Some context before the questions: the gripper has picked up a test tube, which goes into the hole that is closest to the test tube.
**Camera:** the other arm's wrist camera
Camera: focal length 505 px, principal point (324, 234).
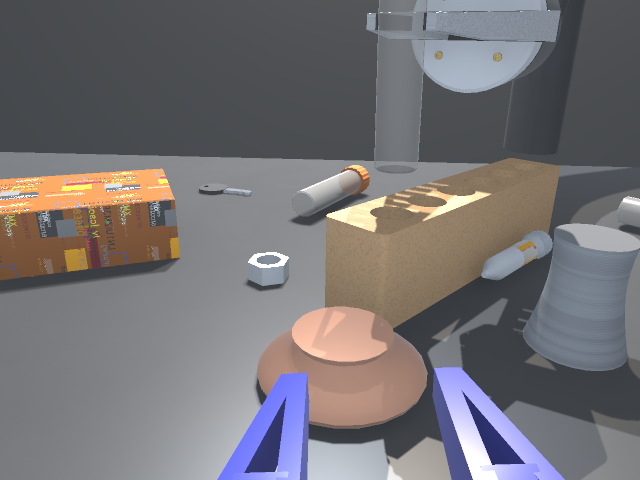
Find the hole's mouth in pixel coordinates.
(391, 213)
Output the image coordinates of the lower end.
(395, 169)
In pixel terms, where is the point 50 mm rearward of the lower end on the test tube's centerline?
(401, 47)
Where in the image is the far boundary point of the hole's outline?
(392, 206)
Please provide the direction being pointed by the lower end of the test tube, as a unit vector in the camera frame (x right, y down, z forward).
[0.01, 0.94, 0.34]
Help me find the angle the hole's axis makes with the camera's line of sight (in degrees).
72.0 degrees
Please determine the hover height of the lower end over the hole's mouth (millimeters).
19.9 mm
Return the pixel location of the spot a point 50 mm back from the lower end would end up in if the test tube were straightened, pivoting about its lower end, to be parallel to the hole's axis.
(404, 47)
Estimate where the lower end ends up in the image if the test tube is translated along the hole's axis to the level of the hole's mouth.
(392, 212)
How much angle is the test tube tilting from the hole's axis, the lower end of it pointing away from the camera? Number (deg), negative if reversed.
-0.5
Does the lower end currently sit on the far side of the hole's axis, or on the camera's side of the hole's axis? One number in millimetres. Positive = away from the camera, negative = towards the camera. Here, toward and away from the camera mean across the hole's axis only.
1.0
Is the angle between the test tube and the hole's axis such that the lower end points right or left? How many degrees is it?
Right, 1.4 degrees
